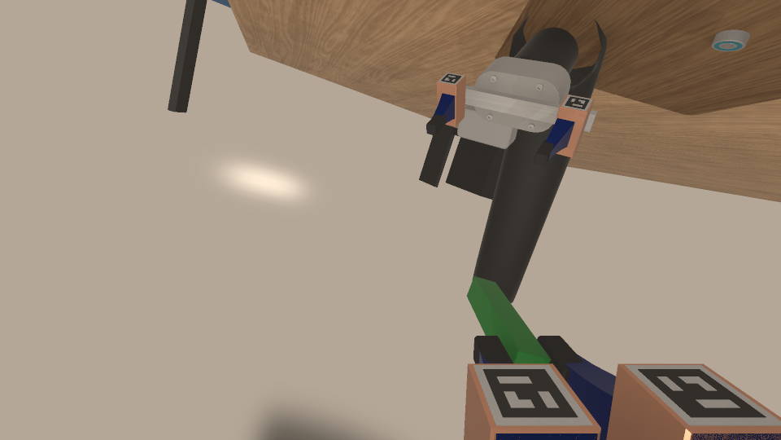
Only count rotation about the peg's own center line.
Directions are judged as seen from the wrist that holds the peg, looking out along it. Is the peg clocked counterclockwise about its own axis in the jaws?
no
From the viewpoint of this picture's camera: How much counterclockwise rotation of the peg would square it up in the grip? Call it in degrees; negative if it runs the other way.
17
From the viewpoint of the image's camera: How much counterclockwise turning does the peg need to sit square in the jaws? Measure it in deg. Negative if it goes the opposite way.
17
